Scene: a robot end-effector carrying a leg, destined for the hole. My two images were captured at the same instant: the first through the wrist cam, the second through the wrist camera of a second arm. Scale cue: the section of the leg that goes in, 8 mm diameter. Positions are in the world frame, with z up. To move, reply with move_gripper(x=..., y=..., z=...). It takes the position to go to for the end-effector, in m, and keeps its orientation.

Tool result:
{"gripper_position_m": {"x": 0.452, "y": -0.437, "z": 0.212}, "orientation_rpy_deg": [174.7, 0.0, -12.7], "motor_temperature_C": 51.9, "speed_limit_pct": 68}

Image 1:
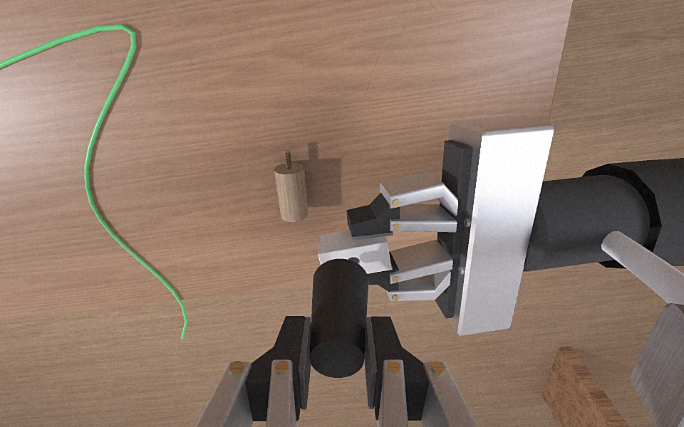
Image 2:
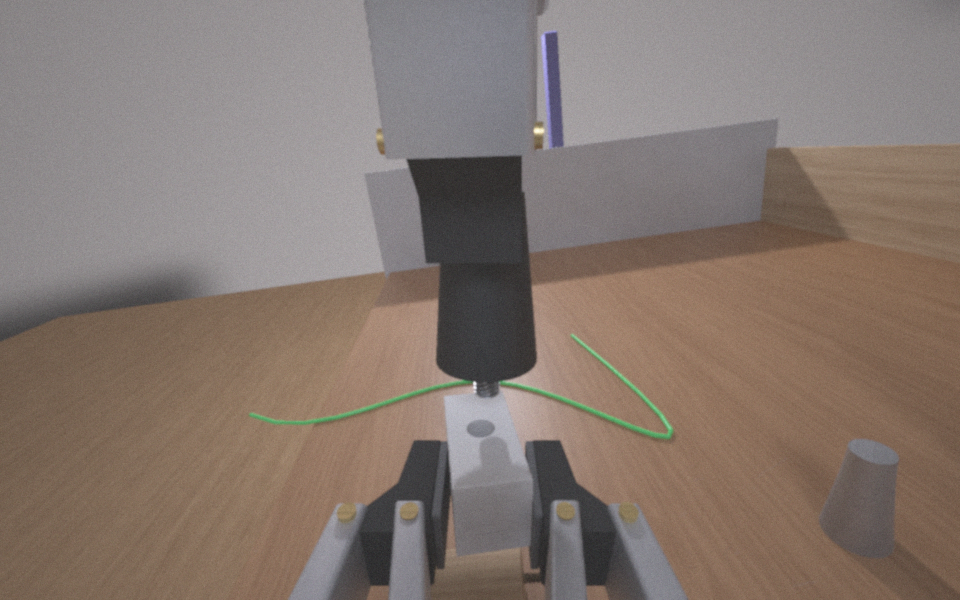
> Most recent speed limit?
68%
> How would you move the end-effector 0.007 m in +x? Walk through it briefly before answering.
Now at {"x": 0.452, "y": -0.437, "z": 0.212}
Move by {"x": 0.007, "y": 0.000, "z": 0.000}
x: 0.452 + 0.007 = 0.459
y: -0.437 + 0.000 = -0.437
z: 0.212 + 0.000 = 0.212
Answer: move_gripper(x=0.459, y=-0.437, z=0.212)
